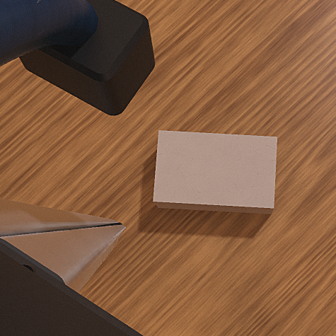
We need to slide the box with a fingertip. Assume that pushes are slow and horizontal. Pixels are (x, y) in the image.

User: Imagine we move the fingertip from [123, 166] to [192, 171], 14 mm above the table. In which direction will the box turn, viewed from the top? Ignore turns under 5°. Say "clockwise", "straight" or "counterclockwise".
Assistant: straight
